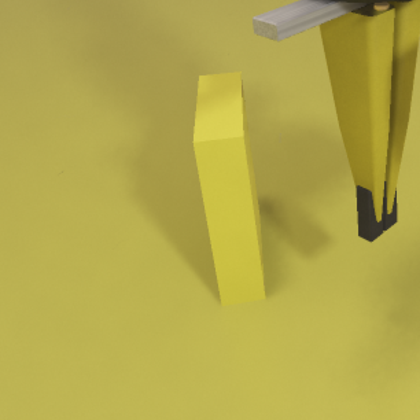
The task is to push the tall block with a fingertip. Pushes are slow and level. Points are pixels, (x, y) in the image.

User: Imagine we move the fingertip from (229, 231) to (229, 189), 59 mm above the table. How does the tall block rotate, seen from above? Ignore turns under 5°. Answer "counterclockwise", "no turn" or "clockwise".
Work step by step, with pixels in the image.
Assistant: In the image, it goes mostly up.
The center of mass is at (231, 185). Projected to the push's height, it's at (228, 160).
The push's line passes through the center of mass.
Pushing up, through the center of mass, slides it with almost no turn.
Answer: no turn
